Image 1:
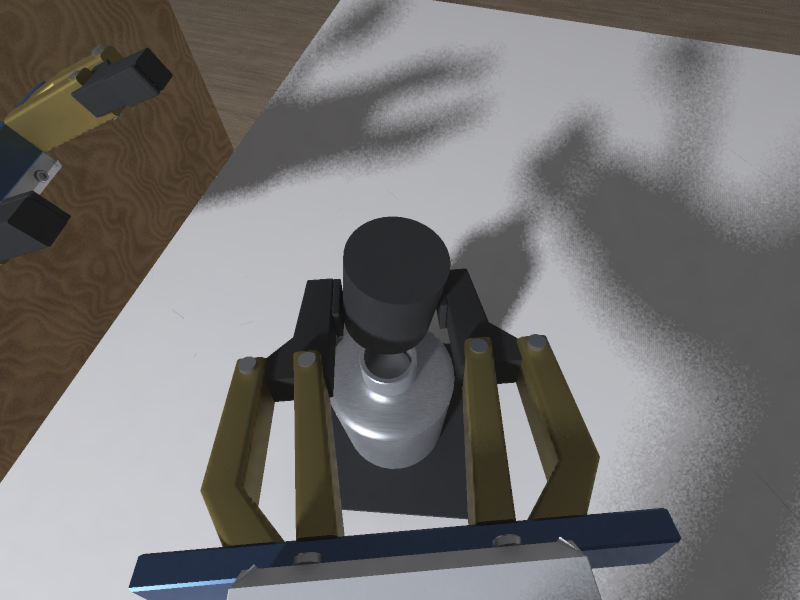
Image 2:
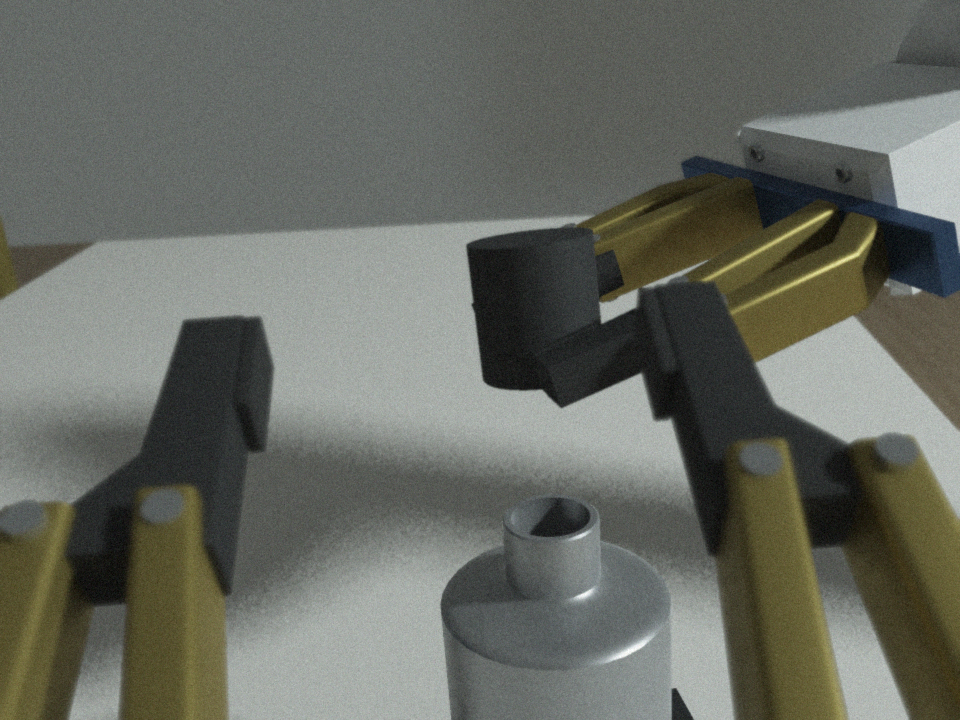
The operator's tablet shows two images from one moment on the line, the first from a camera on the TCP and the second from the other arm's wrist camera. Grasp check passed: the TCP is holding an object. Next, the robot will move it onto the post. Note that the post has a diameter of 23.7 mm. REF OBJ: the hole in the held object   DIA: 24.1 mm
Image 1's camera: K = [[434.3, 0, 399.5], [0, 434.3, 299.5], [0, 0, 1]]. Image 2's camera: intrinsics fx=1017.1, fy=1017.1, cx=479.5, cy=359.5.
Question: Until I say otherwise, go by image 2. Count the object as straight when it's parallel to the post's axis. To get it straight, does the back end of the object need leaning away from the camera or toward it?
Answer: Toward the camera

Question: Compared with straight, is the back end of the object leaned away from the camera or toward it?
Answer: Away from the camera

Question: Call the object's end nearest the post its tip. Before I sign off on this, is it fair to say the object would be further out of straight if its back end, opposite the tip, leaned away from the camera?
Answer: Yes

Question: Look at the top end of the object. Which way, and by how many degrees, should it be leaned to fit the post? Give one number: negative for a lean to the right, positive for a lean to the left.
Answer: -3°

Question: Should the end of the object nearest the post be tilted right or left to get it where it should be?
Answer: left

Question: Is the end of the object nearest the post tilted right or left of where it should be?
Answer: right

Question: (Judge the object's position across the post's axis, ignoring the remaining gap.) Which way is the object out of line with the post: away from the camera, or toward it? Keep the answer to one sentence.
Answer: It is out of line away from the camera.

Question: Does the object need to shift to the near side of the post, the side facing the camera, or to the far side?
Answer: near
